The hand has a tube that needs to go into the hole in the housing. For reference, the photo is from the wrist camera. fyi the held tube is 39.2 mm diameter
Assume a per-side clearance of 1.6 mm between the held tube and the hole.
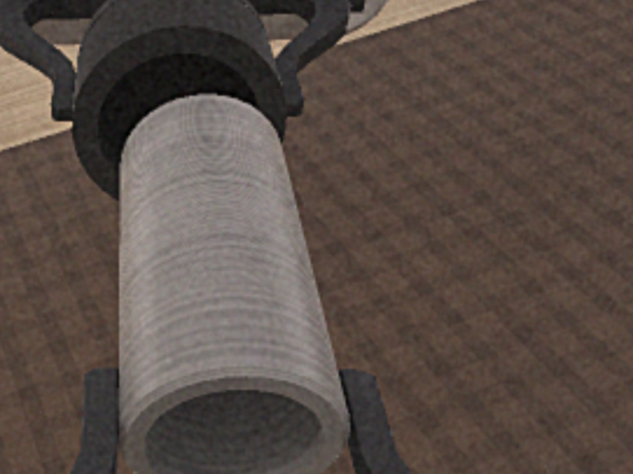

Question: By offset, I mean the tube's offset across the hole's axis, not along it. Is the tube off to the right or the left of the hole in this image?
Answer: The right
